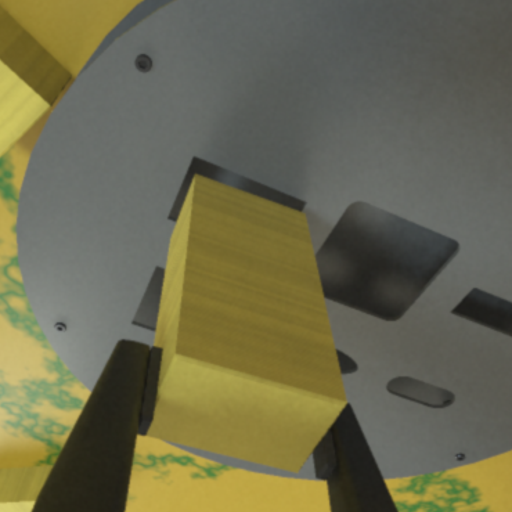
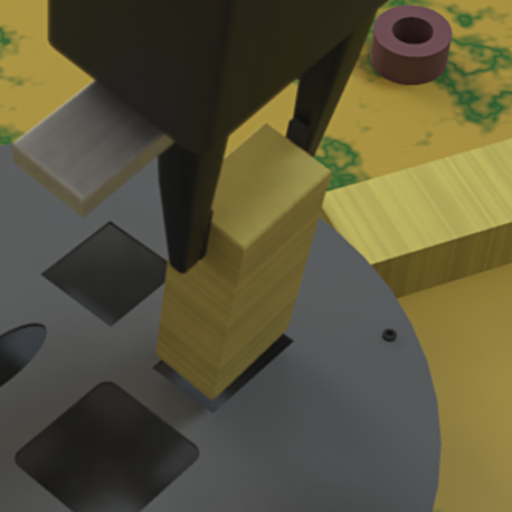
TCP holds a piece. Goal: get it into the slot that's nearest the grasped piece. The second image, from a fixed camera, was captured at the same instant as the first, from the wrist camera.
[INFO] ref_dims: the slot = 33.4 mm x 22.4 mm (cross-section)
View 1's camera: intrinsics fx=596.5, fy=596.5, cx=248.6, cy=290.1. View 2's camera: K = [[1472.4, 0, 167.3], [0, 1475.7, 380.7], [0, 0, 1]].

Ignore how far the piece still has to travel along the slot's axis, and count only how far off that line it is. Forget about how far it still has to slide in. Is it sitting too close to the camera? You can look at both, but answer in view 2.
Yes
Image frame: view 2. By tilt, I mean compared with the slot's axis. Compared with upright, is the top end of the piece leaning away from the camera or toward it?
toward
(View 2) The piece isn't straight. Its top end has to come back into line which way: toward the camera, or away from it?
away
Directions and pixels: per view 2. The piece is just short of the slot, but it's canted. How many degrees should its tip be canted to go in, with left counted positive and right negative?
-5.3°
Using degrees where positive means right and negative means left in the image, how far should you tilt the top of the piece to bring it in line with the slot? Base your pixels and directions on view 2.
-5.3°
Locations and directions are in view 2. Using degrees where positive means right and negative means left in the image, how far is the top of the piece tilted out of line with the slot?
5.3°
